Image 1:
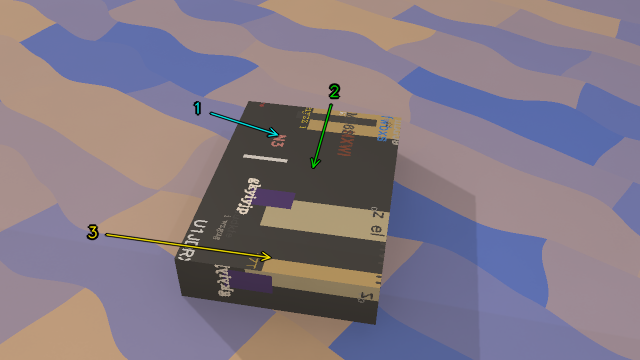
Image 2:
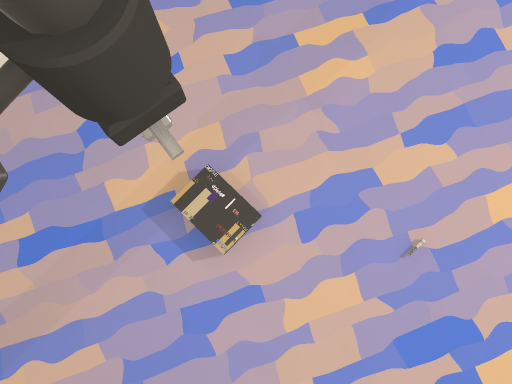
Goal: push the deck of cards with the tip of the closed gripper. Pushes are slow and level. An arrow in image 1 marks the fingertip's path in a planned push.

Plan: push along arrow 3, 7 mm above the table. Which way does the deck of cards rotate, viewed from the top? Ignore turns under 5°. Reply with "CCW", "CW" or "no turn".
CCW
